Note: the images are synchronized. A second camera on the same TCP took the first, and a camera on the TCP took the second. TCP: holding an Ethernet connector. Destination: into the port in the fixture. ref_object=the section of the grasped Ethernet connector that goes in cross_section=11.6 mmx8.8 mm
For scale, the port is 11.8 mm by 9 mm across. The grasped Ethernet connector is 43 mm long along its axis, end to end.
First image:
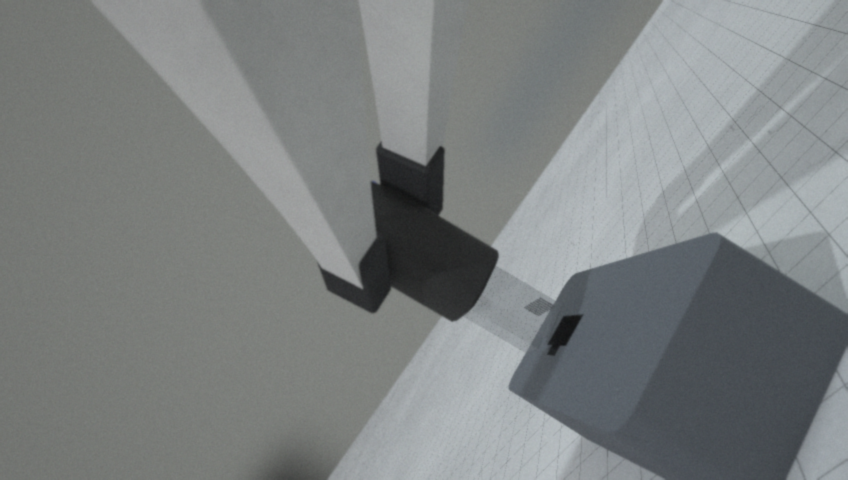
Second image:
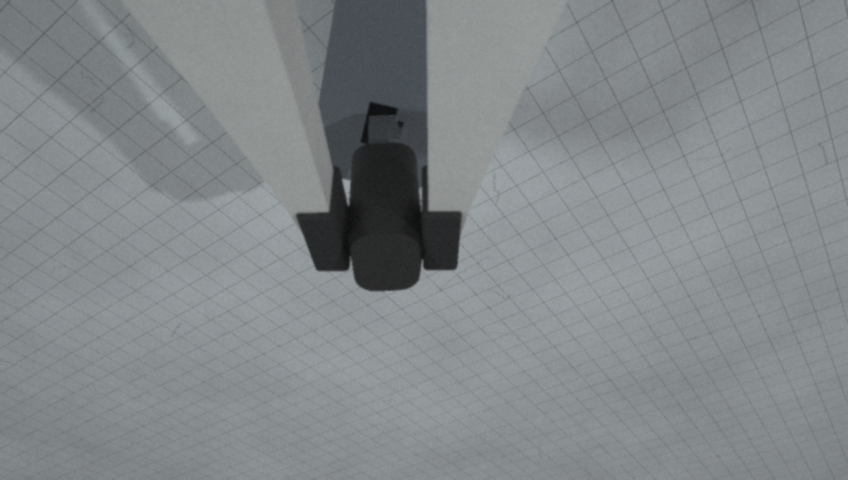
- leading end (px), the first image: (543, 327)
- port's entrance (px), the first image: (564, 330)
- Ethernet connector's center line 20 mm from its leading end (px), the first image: (454, 275)
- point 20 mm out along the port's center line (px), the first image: (477, 274)
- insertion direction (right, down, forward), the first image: [0.85, 0.53, -0.02]
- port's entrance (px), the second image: (378, 125)
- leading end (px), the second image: (384, 136)
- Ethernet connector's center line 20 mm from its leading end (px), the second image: (385, 186)
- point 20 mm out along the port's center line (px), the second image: (373, 176)
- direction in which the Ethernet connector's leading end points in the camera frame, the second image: [-0.06, -0.66, 0.75]
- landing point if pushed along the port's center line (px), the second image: (385, 127)
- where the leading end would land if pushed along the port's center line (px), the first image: (560, 337)
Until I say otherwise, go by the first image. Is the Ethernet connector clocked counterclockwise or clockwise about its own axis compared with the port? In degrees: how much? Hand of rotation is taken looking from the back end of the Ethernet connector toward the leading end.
16 deg counterclockwise
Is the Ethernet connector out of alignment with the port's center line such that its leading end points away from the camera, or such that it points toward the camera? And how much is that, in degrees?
3 deg away
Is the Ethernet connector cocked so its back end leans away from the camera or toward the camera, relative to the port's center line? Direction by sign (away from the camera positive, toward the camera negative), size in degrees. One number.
-3
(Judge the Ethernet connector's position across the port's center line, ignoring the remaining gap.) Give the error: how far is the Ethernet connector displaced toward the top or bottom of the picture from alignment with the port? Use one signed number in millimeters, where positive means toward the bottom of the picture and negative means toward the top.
+2 mm
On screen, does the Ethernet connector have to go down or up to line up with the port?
Up
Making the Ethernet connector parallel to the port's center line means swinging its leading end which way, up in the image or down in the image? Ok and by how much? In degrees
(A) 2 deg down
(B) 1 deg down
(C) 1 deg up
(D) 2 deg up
A
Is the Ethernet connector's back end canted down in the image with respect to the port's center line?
yes
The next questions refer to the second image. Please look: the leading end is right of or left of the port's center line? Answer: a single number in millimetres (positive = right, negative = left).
2
